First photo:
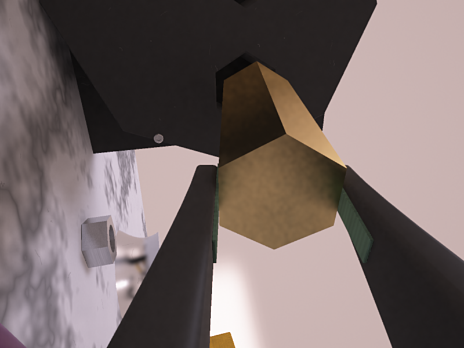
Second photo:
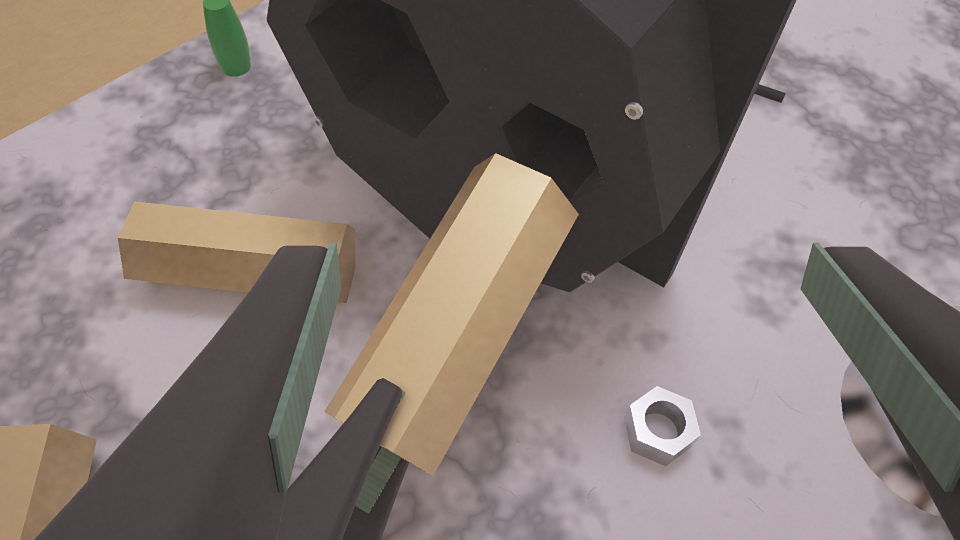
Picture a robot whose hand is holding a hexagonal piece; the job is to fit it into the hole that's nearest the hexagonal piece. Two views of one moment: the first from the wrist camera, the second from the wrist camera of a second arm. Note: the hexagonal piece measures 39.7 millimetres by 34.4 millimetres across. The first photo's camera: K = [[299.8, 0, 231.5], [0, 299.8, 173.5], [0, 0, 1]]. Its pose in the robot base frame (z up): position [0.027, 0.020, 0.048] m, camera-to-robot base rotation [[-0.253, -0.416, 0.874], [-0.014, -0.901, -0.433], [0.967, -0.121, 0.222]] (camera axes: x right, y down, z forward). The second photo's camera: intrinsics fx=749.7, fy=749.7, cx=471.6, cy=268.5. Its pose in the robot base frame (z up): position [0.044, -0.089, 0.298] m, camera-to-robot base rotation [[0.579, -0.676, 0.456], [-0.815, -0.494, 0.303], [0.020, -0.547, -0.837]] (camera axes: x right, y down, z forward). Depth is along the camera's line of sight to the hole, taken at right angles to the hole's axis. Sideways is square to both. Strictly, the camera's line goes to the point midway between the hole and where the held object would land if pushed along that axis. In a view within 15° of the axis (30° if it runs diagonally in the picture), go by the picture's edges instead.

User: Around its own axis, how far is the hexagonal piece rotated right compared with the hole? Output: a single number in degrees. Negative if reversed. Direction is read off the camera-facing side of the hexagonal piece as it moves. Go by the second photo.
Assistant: 0.4
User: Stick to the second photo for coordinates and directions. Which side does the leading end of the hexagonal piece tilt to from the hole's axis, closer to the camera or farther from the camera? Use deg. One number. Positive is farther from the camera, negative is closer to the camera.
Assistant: -11.5
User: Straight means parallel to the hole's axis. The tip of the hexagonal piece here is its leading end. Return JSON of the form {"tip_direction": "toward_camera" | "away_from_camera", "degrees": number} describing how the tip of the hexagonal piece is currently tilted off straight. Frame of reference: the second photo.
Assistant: {"tip_direction": "toward_camera", "degrees": 11.5}
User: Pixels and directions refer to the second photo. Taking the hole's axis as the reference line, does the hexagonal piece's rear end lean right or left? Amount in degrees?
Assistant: right, 10.0°
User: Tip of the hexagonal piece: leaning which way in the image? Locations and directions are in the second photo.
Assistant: Left
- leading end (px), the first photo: [255, 98]
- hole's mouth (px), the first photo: [245, 89]
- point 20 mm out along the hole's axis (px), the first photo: [256, 95]
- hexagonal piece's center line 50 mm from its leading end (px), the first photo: [263, 134]
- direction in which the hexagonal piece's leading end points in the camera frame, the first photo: [-0.01, -0.51, 0.86]
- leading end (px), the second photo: [525, 190]
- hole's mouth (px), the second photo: [549, 154]
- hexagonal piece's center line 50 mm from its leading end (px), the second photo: [451, 316]
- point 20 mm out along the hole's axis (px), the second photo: [517, 190]
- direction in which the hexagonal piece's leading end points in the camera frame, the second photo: [0.49, -0.83, 0.26]
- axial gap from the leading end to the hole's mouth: 18.2 mm
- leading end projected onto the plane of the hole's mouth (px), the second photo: [554, 157]
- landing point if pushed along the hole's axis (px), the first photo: [245, 92]
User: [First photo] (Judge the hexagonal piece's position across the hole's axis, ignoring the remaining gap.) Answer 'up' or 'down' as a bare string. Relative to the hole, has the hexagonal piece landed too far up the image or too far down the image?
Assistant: down
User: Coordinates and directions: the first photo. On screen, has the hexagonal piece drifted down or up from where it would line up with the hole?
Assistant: Down
